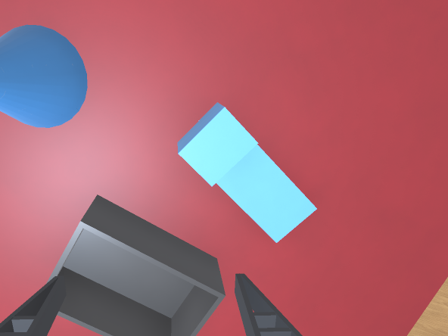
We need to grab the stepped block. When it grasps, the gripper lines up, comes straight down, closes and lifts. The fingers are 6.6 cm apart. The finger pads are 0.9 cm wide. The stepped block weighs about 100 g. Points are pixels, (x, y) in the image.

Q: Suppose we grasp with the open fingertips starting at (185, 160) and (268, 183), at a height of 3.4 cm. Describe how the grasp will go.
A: A finger hits the stepped block on the way in.
